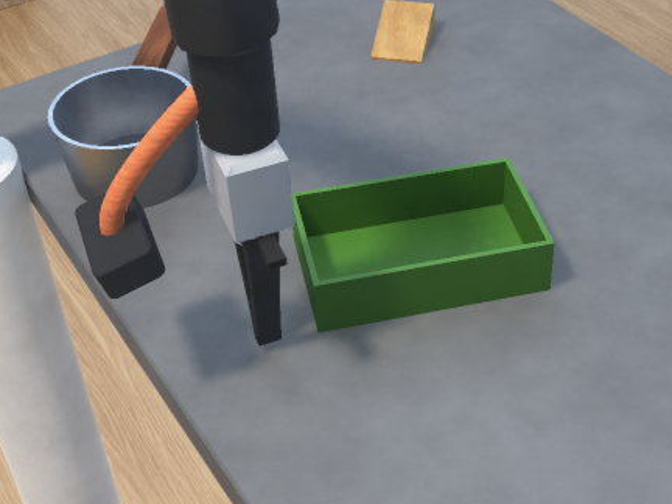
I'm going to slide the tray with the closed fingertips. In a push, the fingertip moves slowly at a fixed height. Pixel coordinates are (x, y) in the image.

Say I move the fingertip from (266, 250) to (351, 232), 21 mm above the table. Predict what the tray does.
It slides, and turns clockwise by about 5° (seen from above).
